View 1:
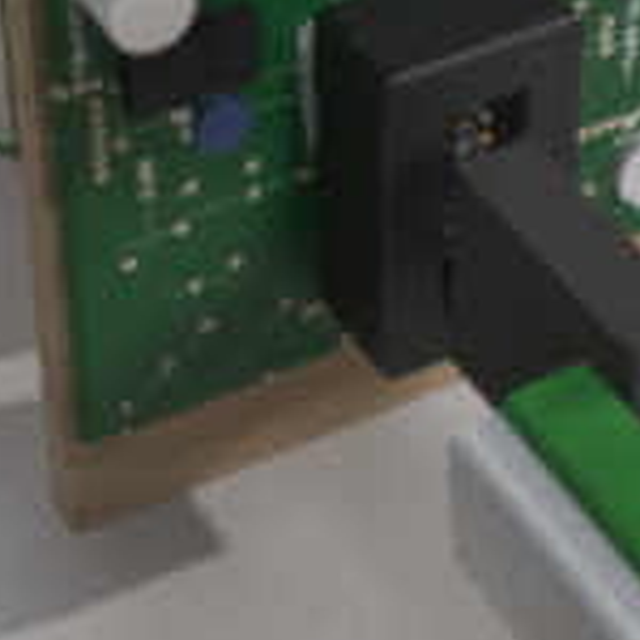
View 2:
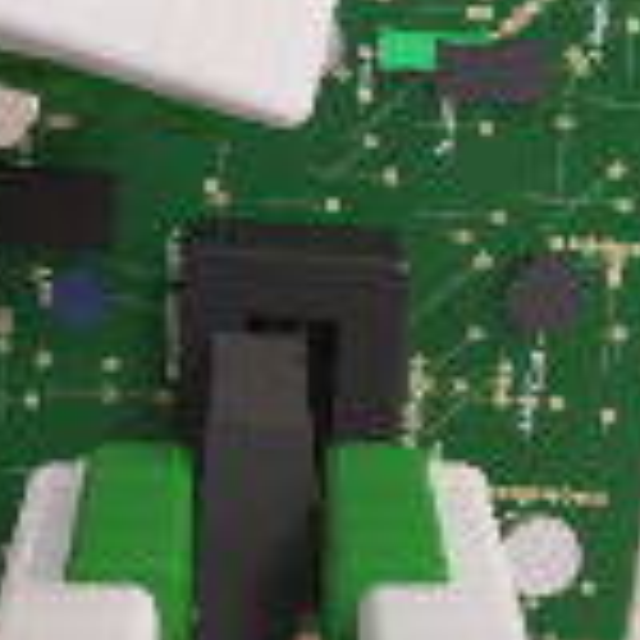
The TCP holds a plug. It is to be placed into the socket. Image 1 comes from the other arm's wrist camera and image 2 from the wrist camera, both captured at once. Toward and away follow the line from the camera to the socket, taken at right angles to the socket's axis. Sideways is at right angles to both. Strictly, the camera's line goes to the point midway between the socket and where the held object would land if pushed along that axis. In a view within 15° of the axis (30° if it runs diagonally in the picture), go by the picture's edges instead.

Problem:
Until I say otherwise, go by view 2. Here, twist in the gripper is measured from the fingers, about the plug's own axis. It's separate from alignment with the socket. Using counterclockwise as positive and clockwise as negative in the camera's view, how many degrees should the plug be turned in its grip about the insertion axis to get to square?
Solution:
+4°

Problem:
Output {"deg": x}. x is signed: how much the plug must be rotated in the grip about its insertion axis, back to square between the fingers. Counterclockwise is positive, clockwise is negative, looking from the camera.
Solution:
{"deg": 4}

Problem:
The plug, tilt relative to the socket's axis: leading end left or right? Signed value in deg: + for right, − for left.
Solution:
0

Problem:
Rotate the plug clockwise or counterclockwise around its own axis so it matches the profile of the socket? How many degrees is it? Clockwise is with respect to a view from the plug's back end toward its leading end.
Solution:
0 deg

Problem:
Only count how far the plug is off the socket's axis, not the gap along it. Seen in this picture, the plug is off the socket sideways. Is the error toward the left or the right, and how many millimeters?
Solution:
Toward the left, 2.5 mm

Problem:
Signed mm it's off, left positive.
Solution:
2.5 mm

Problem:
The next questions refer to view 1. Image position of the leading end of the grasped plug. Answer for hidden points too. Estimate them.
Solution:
[487, 248]

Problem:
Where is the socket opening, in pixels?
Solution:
[484, 205]

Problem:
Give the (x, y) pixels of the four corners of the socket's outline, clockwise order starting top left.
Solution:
[444, 116], [529, 86], [521, 287], [440, 318]

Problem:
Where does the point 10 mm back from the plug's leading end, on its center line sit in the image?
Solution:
[561, 329]

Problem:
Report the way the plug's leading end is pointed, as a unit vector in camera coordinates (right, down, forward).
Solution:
[-0.46, -0.50, 0.74]

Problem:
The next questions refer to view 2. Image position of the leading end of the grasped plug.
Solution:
[251, 454]

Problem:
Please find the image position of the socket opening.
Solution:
[283, 439]

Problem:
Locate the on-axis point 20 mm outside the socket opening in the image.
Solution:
[287, 532]

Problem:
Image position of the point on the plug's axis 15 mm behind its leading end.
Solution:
[250, 525]

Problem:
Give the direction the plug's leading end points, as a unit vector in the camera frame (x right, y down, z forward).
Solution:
[0.00, -0.32, 0.95]

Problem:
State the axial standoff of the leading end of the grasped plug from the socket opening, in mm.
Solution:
4.6

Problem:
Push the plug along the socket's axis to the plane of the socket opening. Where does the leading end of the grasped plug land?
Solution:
[251, 435]

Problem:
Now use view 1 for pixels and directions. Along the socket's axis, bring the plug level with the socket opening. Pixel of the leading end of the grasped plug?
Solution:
[455, 213]

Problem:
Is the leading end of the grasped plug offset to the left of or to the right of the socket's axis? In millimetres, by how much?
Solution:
2.0 mm left

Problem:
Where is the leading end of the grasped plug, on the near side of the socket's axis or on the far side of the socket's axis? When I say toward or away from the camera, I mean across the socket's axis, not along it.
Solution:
near side

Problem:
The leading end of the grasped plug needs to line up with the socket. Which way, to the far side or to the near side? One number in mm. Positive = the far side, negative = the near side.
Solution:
1.5
